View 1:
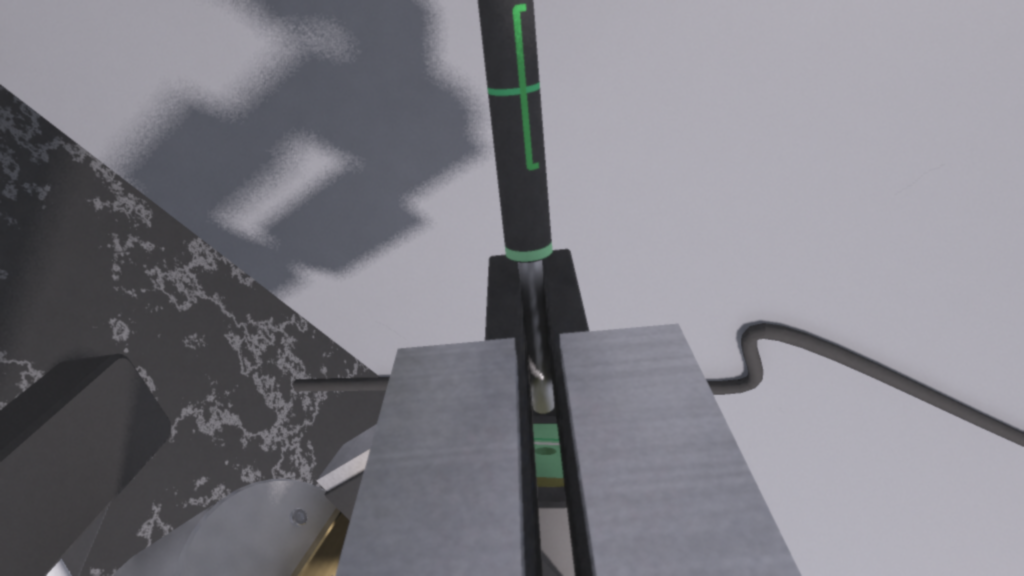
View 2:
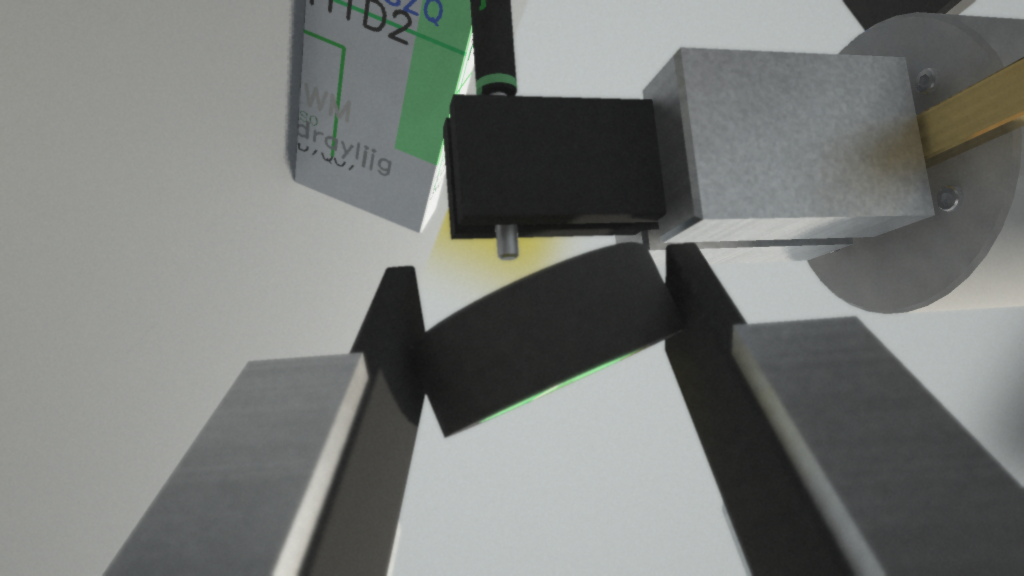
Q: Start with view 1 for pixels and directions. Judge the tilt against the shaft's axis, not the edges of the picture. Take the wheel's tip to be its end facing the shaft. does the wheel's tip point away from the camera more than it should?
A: yes
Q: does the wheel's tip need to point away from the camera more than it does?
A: no
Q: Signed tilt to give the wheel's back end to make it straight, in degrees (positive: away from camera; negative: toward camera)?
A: +19°
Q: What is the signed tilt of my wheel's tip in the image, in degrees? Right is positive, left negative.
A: 5°
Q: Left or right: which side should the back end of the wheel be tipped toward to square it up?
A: Right
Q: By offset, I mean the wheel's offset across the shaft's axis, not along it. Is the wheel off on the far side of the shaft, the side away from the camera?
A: No
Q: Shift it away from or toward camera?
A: Away
